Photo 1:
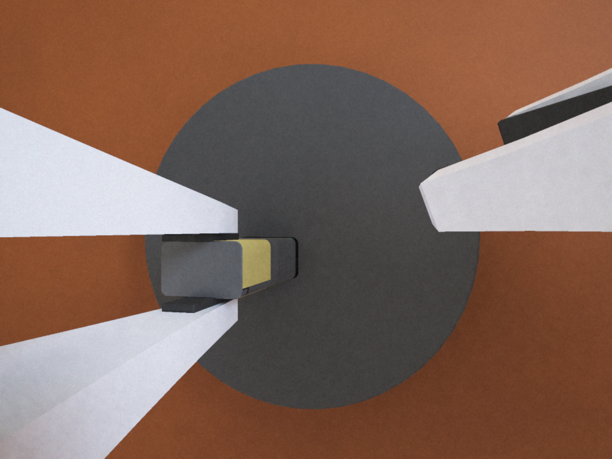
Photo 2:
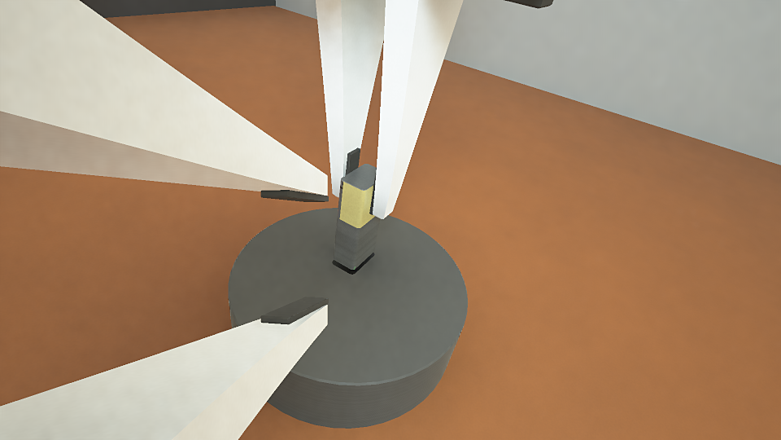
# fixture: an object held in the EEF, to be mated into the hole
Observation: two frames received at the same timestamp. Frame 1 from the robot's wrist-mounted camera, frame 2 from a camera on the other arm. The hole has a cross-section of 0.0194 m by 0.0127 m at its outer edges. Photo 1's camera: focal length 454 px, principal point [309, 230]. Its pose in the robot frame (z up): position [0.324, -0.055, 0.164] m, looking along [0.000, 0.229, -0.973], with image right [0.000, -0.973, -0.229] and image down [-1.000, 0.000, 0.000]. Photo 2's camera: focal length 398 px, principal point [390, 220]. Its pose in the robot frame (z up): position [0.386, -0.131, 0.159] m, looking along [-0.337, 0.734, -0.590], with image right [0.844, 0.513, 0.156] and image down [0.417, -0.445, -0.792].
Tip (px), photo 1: [265, 257]
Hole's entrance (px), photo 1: [267, 257]
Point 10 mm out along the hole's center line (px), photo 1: [256, 259]
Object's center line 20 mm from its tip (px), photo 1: [240, 262]
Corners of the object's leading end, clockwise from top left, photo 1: [236, 237], [295, 237], [295, 278], [236, 277]
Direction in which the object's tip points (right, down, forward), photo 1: [0.23, 0.00, 0.97]
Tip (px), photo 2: [354, 254]
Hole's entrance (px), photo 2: [353, 258]
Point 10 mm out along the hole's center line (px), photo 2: [356, 242]
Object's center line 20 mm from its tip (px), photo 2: [359, 220]
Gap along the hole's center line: 0.3 cm
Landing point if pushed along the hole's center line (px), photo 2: [353, 258]
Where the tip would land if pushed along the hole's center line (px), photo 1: [268, 257]
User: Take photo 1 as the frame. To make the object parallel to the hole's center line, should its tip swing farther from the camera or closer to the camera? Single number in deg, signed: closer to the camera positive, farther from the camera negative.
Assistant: 0
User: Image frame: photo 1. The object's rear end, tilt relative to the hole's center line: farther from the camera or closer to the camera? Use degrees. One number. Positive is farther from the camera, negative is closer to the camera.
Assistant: 0
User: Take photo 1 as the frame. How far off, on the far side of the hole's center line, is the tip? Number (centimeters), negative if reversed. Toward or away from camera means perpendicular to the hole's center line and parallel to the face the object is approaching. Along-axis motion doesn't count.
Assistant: 0.0
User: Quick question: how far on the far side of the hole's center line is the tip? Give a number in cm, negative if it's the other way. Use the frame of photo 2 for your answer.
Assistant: 0.0
